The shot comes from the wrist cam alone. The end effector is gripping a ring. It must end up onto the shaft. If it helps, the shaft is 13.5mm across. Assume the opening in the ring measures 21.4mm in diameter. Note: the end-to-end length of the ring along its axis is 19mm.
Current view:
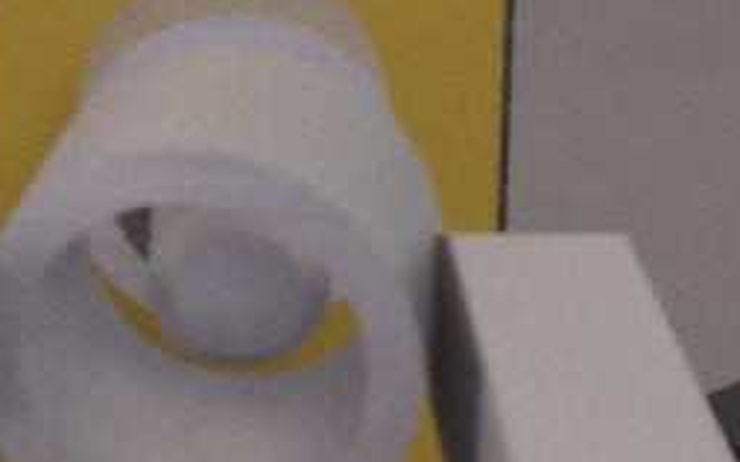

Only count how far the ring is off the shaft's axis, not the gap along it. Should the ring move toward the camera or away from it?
away

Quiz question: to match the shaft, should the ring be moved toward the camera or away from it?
Away from it

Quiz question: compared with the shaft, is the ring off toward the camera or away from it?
Toward it

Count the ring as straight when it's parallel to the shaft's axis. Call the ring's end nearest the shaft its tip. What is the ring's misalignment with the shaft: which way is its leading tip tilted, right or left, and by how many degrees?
Right, 9 degrees

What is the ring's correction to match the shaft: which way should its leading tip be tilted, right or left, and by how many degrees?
Left, 9 degrees

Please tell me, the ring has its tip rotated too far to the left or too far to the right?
Too far to the right.

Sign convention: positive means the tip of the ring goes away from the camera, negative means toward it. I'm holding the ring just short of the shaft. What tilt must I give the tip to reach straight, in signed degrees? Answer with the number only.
3

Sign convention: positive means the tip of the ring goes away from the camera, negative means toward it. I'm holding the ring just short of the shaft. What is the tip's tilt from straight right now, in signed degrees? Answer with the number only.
-3
